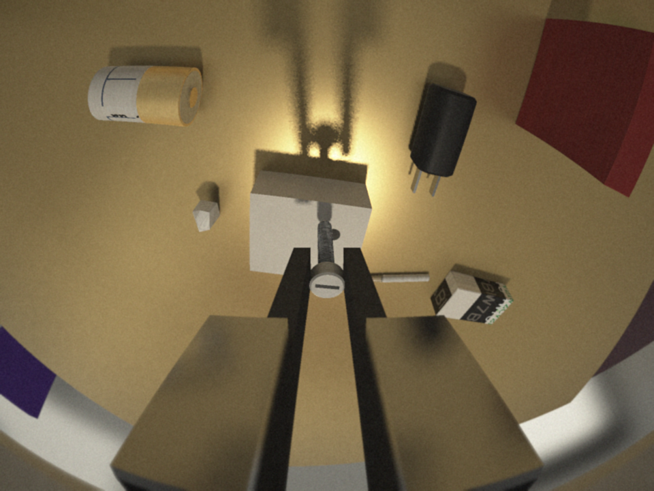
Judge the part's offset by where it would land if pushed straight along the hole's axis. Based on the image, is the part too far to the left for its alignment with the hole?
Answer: Yes
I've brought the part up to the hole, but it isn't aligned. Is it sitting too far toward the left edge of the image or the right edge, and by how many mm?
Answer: The left edge, 4.8 mm
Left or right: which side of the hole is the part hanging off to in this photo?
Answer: left
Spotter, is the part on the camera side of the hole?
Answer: Yes
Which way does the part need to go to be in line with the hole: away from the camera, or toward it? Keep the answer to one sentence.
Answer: It needs to go away from the camera.
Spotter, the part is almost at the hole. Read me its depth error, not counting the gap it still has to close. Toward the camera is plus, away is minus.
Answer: +9.6 mm
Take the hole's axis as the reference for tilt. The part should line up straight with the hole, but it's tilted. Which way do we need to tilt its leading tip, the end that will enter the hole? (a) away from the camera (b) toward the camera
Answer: b
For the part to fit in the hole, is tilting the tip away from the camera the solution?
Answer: No
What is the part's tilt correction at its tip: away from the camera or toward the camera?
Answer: The tip needs 2° toward the camera.
